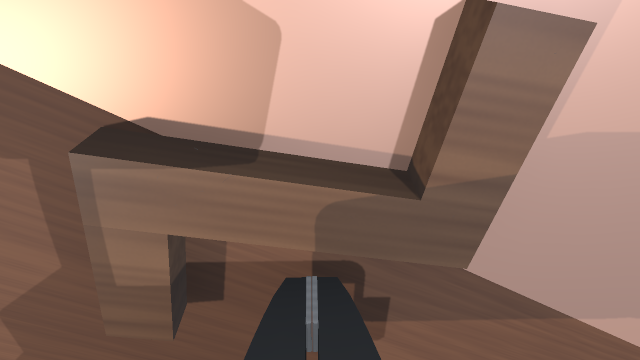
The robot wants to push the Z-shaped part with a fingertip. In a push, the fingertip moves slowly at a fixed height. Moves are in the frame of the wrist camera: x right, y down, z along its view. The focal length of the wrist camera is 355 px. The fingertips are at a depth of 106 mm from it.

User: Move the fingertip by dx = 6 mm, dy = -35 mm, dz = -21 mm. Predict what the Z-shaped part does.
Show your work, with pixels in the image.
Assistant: The push goes from (311, 290) to (335, 170).
In the image, it goes mostly up.
The center of mass is at (292, 201).
The push's line passes right of the center of mass.
Pushing up, right of the center of mass, turns it counterclockwise.
Answer: It slides, and turns counterclockwise by about 10° (seen from above).
